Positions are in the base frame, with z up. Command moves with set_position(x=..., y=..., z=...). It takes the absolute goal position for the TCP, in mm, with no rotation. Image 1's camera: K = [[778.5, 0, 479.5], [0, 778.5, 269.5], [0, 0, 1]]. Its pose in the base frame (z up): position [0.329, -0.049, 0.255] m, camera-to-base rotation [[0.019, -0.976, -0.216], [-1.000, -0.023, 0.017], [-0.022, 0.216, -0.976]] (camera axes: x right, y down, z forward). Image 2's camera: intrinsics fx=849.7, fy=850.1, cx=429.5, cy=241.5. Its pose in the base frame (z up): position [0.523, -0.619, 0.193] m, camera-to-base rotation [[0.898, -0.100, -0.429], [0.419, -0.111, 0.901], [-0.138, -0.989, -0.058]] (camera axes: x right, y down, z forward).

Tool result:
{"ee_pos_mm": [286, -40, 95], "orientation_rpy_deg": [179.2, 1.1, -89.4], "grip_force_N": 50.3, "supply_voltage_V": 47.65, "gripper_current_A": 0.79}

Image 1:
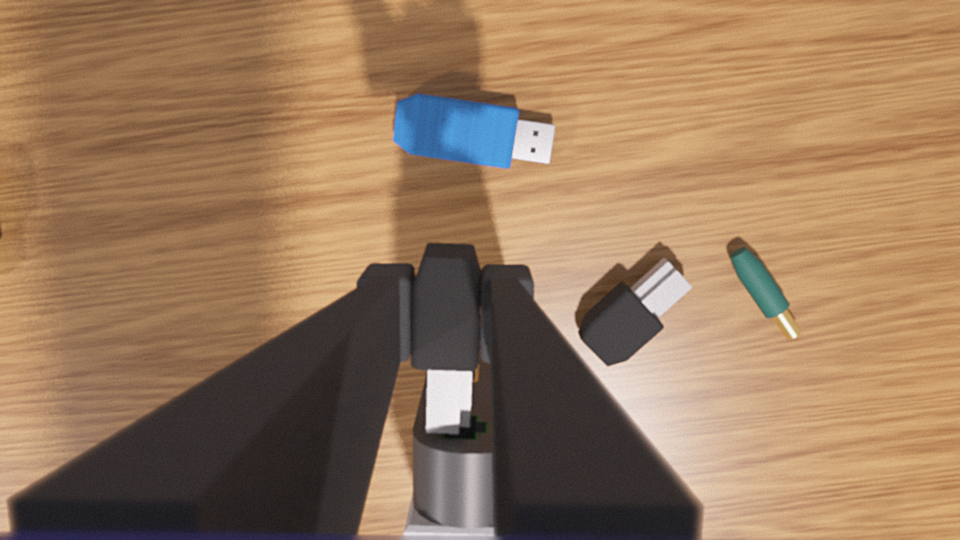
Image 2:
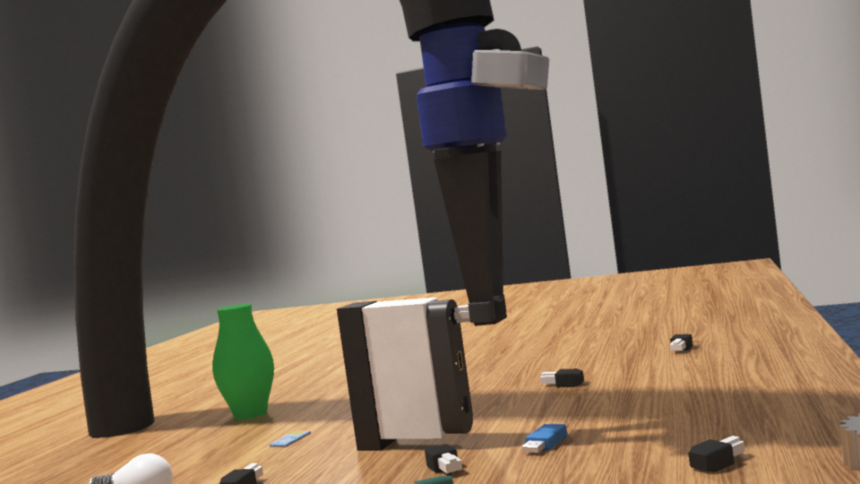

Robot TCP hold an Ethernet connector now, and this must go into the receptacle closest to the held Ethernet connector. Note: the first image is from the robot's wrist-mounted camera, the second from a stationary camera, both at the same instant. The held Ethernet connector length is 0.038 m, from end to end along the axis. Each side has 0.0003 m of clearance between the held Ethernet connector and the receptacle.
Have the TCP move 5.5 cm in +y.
set_position(x=286, y=15, z=95)
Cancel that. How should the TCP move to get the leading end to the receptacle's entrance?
set_position(x=285, y=-43, z=95)
